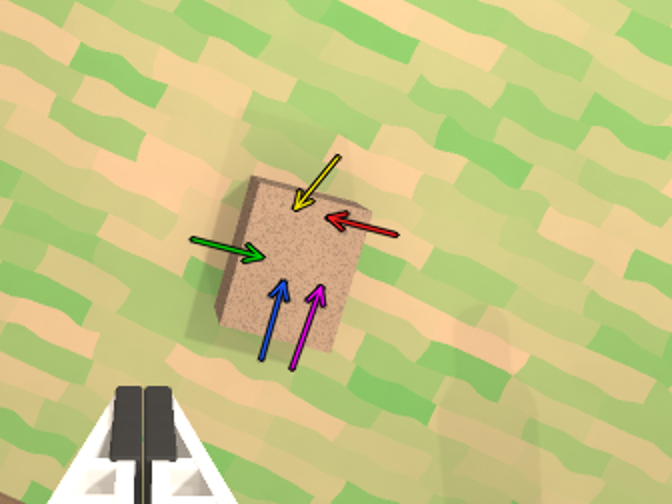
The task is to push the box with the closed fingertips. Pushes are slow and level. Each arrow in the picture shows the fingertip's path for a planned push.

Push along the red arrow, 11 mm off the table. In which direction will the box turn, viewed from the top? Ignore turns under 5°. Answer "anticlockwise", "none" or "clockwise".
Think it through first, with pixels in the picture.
The push goes from [396, 235] to [328, 217].
In the picture, it goes mostly left.
The center of mass is at [289, 261].
The push's line passes above the center of mass.
Pushing left, above the center of mass, turns it counterclockwise.
Answer: anticlockwise
